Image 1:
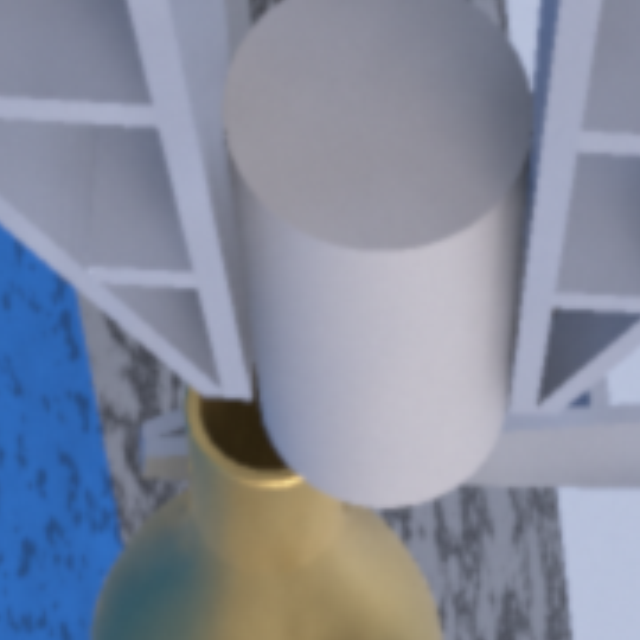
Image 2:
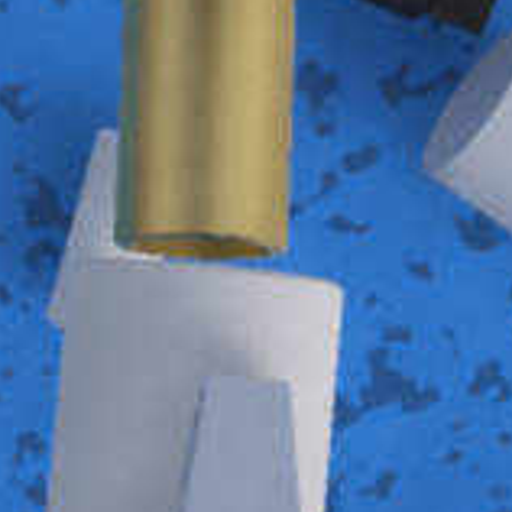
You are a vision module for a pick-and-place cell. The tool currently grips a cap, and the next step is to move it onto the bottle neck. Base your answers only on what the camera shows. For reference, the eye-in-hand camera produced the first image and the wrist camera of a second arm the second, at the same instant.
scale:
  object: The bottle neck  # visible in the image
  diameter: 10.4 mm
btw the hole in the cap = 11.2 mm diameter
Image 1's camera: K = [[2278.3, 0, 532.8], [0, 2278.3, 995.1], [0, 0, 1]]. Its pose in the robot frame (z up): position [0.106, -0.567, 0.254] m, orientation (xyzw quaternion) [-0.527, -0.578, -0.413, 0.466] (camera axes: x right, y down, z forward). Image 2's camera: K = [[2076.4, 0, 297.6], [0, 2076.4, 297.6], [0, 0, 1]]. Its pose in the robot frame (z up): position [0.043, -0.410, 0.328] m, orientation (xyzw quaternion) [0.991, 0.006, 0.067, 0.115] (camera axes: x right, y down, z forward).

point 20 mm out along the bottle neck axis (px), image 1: (266, 258)
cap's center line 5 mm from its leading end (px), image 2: (199, 362)
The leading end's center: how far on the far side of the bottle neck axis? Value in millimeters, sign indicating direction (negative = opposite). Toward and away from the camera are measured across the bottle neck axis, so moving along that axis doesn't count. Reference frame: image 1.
0
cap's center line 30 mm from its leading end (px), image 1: (379, 116)
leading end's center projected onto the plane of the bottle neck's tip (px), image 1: (381, 410)
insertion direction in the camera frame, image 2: [0.03, -0.99, 0.11]
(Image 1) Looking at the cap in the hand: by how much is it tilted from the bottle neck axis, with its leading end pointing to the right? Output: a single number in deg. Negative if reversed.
3
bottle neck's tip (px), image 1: (266, 406)
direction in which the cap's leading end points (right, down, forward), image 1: [-0.06, 0.20, 0.98]
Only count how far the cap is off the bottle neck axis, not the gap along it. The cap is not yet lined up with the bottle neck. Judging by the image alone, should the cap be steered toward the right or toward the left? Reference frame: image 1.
Toward the left
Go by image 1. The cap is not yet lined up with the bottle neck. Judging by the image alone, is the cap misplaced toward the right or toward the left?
Toward the right
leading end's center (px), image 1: (383, 395)
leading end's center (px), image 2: (207, 273)
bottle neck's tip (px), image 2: (200, 249)
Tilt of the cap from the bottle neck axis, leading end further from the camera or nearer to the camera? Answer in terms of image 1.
nearer
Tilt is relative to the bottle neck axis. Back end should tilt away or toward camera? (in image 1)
toward
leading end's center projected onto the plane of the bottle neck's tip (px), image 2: (208, 232)
